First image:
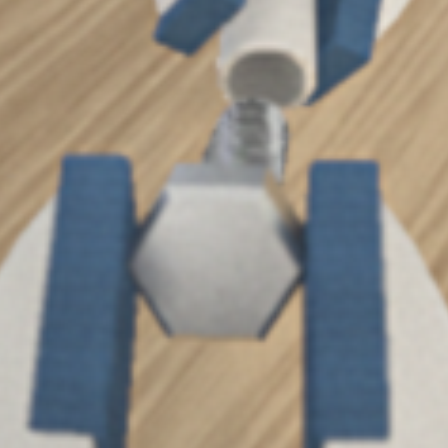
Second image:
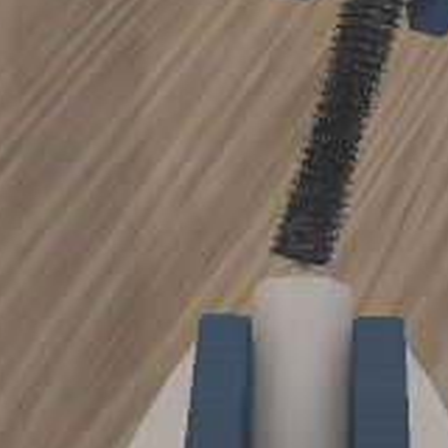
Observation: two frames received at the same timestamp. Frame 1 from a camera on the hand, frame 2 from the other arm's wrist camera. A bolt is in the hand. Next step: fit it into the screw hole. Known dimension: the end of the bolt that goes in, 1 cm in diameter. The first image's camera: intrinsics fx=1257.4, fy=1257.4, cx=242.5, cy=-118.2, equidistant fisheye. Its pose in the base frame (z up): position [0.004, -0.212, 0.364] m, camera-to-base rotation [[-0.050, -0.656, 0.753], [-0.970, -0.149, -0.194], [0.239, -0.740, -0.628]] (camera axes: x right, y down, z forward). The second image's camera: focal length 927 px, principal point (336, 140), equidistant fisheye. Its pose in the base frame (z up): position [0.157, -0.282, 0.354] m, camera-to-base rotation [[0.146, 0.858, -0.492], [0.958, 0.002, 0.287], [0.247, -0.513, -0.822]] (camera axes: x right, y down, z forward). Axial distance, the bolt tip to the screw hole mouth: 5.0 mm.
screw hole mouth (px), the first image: (266, 81)
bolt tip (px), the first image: (252, 132)
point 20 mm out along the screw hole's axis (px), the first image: (262, 187)
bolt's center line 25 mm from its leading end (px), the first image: (237, 185)
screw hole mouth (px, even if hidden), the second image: (303, 287)
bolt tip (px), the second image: (299, 262)
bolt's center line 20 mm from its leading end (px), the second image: (338, 127)
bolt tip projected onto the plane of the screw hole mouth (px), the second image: (298, 296)
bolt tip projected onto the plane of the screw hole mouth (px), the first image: (253, 107)

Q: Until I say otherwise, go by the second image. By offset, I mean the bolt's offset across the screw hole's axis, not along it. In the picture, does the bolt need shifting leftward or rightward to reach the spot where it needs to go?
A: It needs shifting rightward.

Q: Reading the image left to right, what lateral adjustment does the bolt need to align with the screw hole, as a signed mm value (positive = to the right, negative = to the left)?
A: +0.7 mm

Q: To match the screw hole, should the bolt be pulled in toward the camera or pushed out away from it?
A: Pulled in

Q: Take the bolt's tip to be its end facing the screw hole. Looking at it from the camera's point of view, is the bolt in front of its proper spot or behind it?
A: behind

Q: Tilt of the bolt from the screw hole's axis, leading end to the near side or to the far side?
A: far side

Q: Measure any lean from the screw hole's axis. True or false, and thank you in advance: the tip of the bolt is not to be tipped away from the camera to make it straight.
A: True
